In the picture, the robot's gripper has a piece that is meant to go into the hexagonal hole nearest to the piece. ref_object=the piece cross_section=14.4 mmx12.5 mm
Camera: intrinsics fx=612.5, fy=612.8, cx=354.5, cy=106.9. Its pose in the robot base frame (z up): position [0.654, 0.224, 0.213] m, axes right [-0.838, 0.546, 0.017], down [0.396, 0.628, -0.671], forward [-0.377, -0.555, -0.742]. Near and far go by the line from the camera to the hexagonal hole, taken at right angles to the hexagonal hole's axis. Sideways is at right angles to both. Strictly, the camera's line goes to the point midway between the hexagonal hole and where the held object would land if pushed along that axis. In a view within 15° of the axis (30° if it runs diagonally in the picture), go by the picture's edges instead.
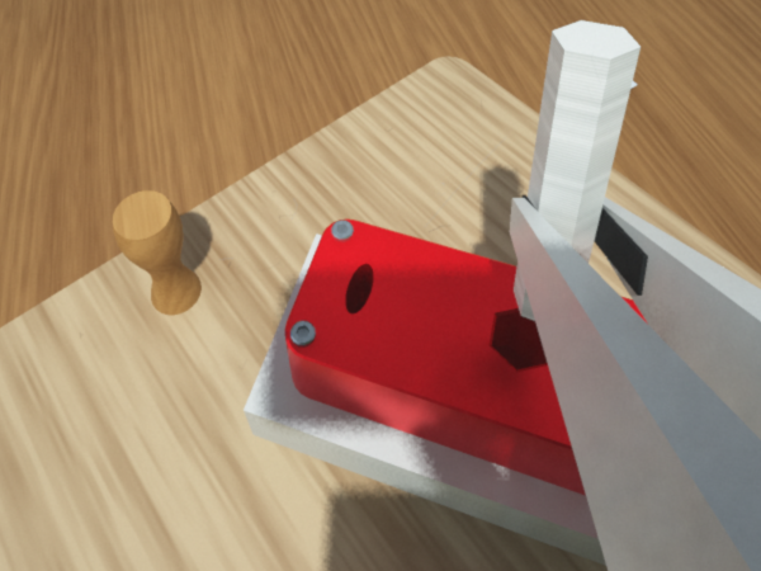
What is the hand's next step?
Swing the piece's back end 11° right and 10° to the near side, pivoting on its tip. Turn it 19° clockwise, as seen from its back end. Then slide it straight in.
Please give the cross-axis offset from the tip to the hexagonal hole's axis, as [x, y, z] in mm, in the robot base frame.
[0.0, -0.4, 0.0]
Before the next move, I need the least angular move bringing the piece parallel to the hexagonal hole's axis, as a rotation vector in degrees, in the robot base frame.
[-14, 5, 0]
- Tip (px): (544, 301)
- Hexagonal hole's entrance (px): (521, 338)
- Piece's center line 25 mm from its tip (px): (559, 221)
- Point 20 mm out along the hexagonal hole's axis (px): (540, 304)
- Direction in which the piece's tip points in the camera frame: [0.04, 0.84, 0.54]
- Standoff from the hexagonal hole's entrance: 23 mm
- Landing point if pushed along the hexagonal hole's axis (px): (522, 339)
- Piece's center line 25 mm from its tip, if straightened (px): (575, 246)
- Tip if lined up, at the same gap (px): (543, 299)
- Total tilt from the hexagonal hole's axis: 15°
